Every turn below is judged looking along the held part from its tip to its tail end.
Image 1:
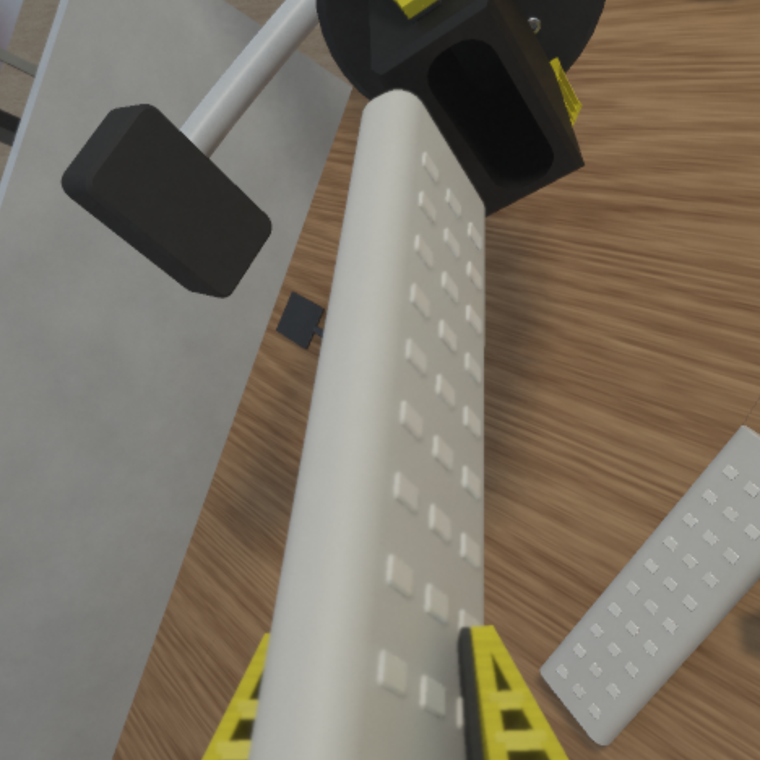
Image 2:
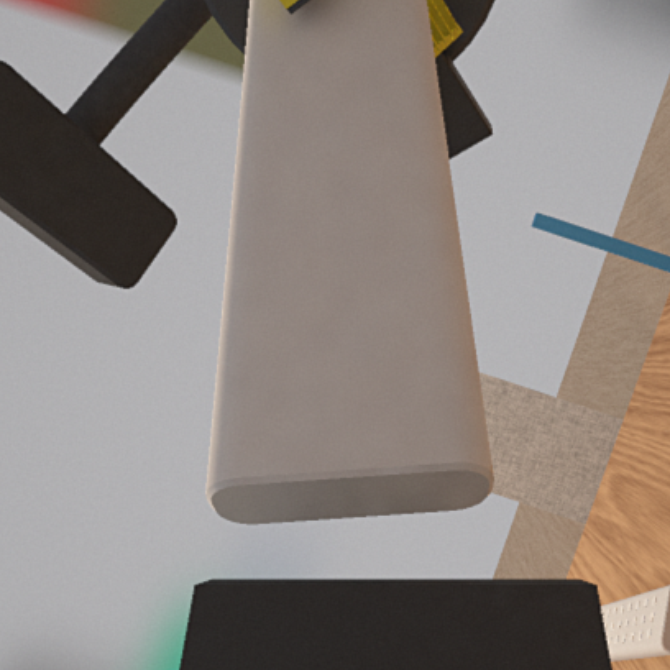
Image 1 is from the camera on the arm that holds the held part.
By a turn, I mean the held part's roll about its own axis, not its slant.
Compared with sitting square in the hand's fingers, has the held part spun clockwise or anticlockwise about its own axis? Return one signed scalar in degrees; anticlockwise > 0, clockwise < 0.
-31

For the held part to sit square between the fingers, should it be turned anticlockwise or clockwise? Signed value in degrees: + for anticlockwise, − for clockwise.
31
